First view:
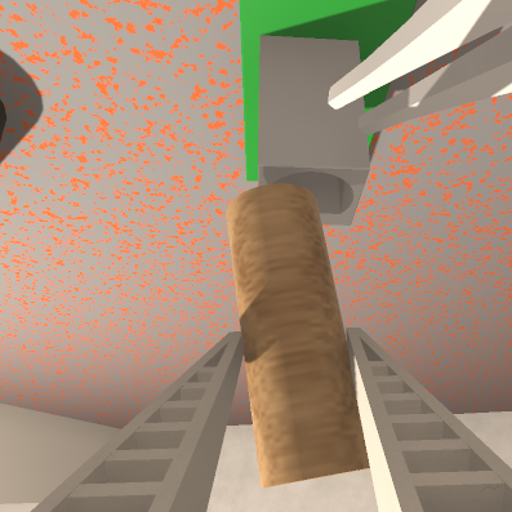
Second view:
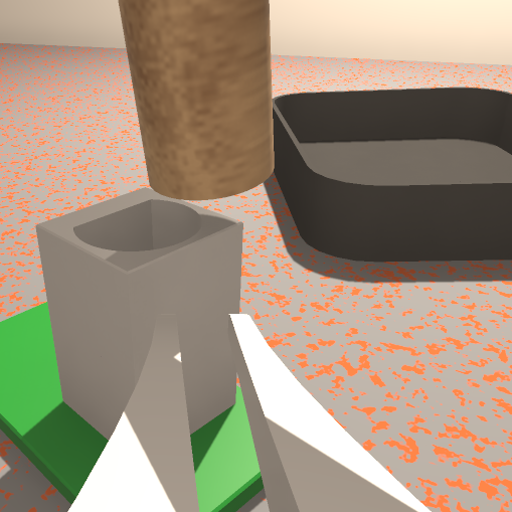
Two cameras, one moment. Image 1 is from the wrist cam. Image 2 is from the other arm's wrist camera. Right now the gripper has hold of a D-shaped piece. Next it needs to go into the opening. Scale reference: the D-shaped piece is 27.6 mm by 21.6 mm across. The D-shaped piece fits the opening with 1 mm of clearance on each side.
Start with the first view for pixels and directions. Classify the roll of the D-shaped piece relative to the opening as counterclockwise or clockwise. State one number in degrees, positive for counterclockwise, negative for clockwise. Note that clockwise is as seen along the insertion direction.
6
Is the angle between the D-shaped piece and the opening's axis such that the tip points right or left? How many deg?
Left, 8 deg
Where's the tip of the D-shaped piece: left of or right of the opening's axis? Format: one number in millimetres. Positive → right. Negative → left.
-11.8
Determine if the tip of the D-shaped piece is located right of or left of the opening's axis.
Left
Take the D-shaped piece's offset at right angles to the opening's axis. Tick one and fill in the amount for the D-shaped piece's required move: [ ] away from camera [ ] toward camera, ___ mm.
Away from camera, 11.5 mm
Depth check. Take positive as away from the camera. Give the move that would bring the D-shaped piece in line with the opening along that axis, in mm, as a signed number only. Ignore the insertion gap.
+11.5
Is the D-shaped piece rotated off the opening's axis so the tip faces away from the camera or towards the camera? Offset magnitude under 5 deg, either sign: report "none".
none
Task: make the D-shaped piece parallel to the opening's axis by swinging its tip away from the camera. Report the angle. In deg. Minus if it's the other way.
1
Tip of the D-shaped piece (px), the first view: (272, 210)
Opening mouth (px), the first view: (309, 198)
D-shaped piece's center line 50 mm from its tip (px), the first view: (299, 373)
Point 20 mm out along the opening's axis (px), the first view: (311, 252)
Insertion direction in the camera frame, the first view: [-0.02, -0.92, 0.39]
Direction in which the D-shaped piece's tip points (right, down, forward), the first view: [-0.17, -0.91, 0.37]
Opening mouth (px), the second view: (137, 222)
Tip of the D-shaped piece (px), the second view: (209, 170)
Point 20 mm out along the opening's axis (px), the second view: (132, 135)
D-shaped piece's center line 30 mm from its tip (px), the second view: (195, 23)
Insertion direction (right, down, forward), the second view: [0.04, 0.86, 0.51]
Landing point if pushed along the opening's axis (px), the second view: (209, 219)
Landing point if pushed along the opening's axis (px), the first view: (272, 178)
